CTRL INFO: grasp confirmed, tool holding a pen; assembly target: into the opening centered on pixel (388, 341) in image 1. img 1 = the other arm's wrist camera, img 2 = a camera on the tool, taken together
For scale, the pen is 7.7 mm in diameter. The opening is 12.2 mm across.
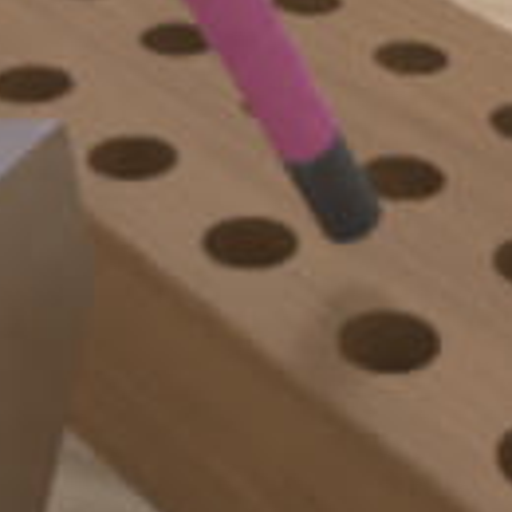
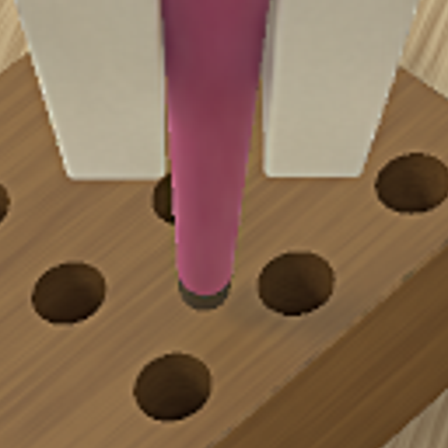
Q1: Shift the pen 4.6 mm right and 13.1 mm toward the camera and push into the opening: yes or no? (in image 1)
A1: No. Swing the pen's top 24.6 deg right and 10.9 deg away from the camera, pivoting on its lower end. Then make that move, and push it straight in.
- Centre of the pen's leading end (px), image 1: (355, 225)
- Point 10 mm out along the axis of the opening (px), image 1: (393, 270)
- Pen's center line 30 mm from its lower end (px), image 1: (245, 32)
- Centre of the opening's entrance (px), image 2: (295, 283)
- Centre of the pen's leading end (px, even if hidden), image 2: (204, 286)
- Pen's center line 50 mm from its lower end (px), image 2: (207, 207)
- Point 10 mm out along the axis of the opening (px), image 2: (288, 244)
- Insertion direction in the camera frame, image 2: [0.15, 0.42, 0.89]
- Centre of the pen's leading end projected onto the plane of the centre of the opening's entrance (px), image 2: (211, 313)
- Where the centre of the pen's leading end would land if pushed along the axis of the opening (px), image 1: (353, 273)
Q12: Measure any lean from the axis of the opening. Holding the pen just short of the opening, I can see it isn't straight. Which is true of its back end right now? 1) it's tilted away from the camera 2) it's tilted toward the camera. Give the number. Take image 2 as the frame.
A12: 2
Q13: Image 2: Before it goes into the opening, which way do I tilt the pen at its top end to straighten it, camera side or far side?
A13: Far side
